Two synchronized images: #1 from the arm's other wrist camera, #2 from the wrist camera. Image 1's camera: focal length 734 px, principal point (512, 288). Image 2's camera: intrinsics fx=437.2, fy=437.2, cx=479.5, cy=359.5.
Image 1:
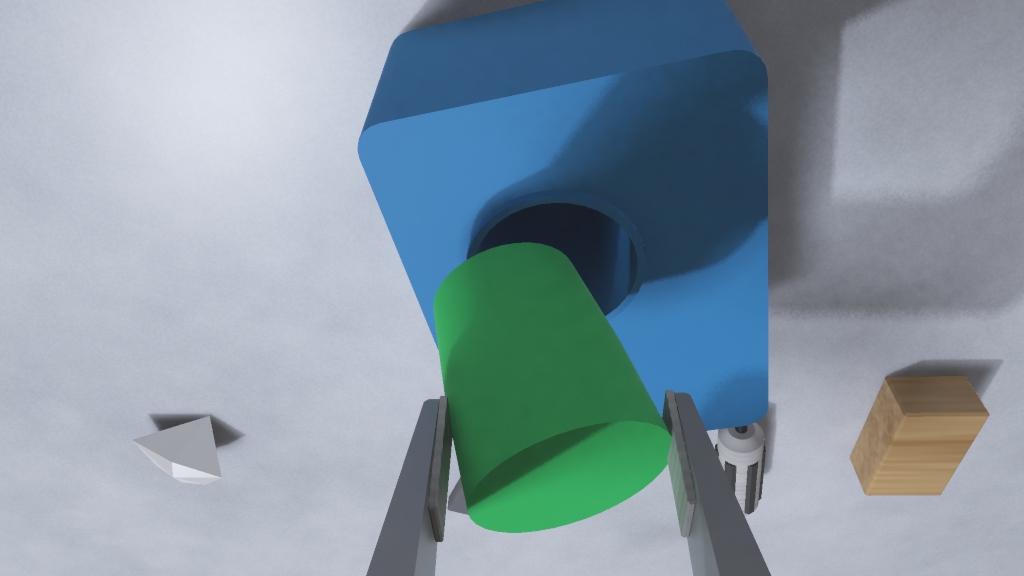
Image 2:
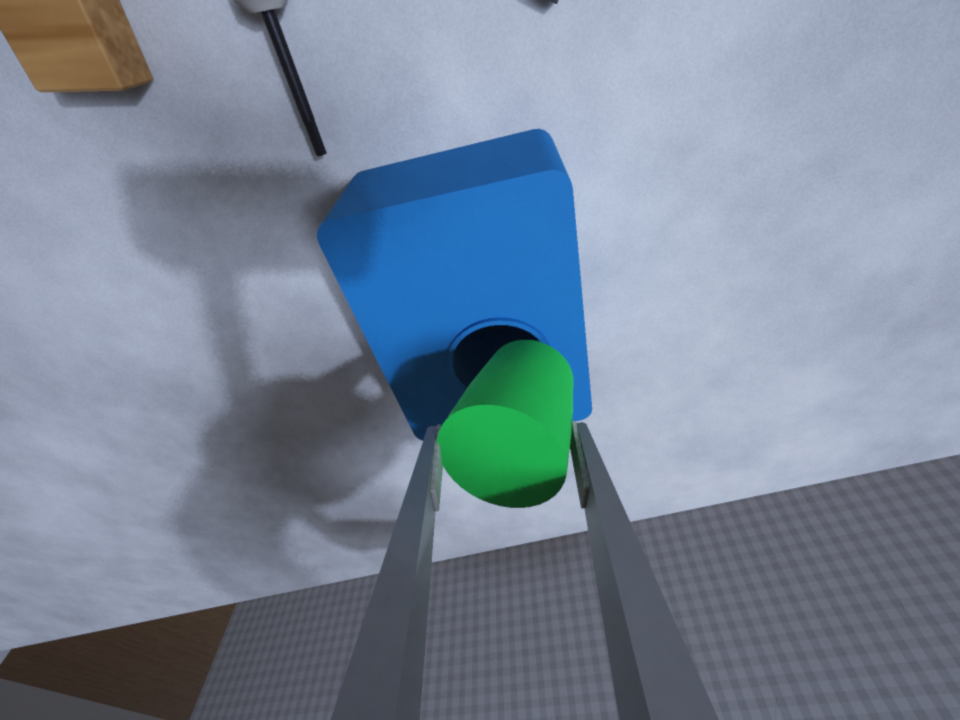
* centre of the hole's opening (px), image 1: (555, 271)
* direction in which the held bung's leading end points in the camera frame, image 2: [0.29, -0.49, 0.82]
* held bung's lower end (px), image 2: (530, 377)
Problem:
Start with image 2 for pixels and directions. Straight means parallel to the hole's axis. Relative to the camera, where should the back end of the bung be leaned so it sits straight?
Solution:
Away from the camera
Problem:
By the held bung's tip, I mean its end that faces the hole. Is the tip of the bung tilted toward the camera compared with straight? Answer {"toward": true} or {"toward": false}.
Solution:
{"toward": false}
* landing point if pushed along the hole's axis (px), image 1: (506, 271)
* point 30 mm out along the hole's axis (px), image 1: (561, 382)
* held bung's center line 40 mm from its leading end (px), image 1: (572, 480)
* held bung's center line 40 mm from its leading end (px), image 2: (499, 459)
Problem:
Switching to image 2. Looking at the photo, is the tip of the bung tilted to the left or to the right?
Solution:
To the right.
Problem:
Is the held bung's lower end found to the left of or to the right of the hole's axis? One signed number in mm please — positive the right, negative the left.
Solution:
+9.9
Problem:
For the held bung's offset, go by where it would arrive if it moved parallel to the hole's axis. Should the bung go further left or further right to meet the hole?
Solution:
left
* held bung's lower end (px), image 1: (505, 295)
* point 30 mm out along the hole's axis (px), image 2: (502, 430)
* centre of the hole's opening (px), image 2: (499, 363)
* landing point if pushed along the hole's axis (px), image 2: (528, 363)
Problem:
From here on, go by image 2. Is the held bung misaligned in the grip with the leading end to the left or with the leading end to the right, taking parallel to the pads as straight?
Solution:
right
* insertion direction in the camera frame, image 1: [0.01, -0.65, 0.76]
